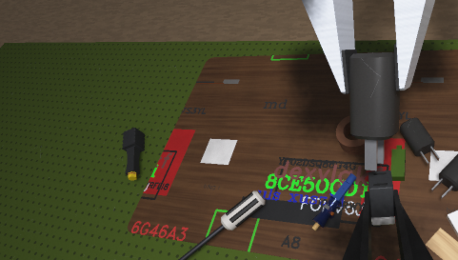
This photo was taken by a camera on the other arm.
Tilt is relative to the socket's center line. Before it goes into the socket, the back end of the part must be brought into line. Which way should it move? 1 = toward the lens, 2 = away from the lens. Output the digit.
1
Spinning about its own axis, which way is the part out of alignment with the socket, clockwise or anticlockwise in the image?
It's out clockwise.
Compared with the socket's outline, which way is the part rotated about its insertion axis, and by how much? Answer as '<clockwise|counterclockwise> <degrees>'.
clockwise 18
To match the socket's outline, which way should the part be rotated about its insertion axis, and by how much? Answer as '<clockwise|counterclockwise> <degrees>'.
counterclockwise 18
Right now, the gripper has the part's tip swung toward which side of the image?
Left
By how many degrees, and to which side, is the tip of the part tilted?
5° to the left
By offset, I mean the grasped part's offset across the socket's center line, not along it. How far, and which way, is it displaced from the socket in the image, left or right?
2.5 mm left
